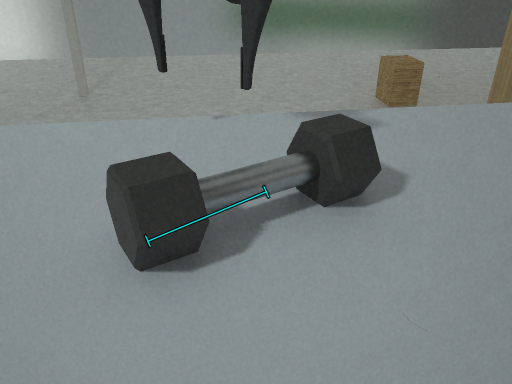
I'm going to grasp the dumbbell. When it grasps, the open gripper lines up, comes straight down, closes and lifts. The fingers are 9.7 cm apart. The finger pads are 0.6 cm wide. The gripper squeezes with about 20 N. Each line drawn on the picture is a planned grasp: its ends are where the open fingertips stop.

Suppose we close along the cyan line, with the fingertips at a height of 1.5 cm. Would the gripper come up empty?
Yes
